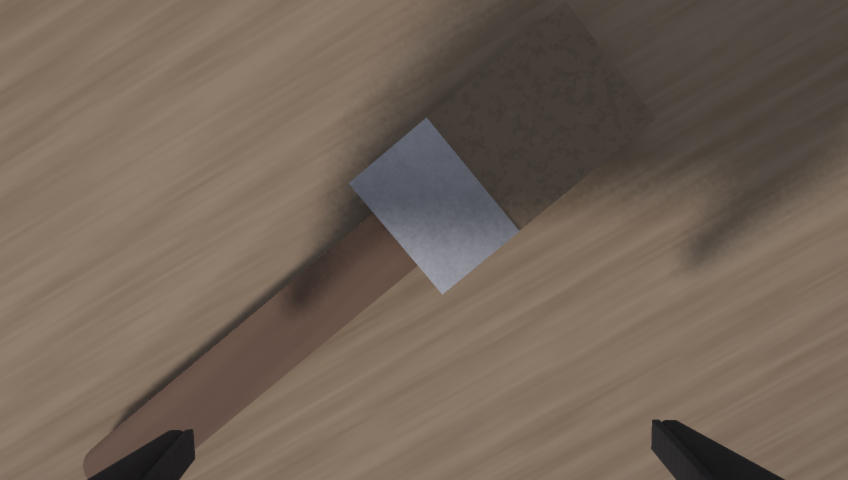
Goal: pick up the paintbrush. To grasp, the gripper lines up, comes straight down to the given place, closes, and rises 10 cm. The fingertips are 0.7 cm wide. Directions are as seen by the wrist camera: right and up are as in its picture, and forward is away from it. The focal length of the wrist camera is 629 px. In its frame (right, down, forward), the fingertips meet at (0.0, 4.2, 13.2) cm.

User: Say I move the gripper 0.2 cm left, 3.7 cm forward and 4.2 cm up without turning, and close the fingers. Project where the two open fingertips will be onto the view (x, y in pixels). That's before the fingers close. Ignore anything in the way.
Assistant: (239, 244) and (595, 237)

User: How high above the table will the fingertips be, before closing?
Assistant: 0.7 cm

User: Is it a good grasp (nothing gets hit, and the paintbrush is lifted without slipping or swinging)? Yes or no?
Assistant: Yes
